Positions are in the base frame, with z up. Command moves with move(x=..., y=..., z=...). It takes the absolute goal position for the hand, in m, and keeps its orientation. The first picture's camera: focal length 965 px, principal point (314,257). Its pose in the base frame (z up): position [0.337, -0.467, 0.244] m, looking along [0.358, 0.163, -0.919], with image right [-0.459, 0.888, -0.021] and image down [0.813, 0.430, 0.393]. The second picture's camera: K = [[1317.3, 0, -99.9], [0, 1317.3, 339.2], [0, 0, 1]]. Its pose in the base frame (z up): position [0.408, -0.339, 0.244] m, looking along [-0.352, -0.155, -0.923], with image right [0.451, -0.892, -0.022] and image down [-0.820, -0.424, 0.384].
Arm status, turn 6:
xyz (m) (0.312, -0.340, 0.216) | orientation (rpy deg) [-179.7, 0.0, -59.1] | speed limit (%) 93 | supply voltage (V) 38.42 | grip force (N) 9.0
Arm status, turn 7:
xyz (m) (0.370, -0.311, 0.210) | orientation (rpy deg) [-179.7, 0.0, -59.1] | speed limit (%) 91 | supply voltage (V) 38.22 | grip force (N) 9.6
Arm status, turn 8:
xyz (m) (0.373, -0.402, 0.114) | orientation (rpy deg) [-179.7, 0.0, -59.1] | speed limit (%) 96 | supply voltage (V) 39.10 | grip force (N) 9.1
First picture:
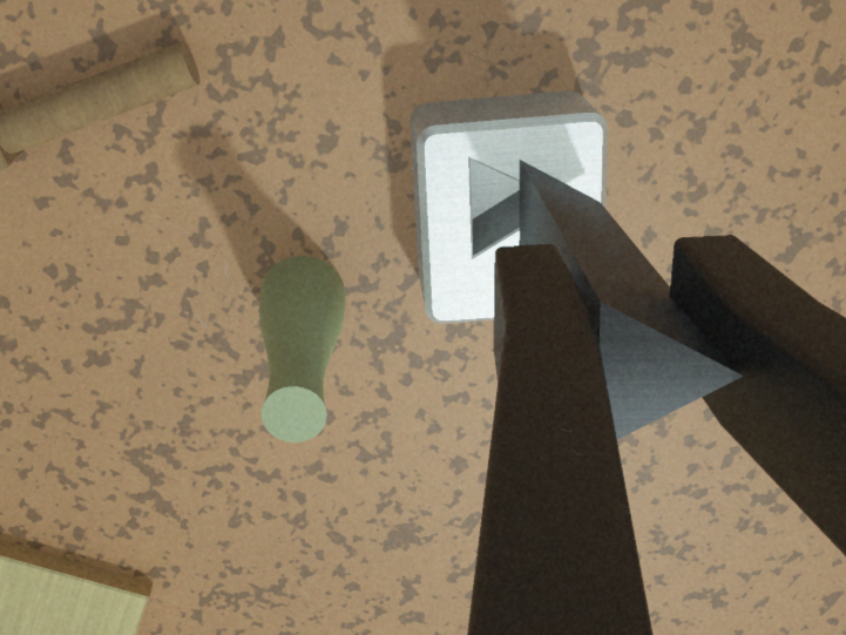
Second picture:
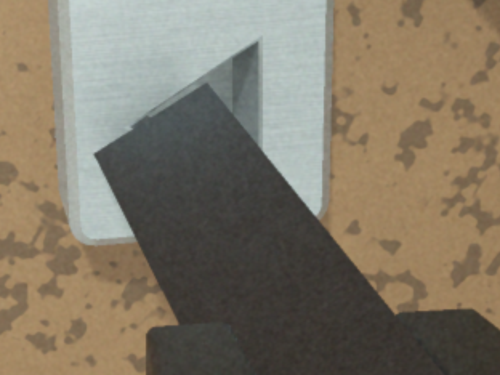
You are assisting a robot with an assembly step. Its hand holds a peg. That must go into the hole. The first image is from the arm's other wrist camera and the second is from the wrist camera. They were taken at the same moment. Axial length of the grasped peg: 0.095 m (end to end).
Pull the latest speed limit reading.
96%

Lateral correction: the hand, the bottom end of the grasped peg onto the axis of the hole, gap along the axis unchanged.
move(x=0.379, y=-0.408, z=0.114)

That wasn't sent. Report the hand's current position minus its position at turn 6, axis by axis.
(0.061, -0.062, -0.102)
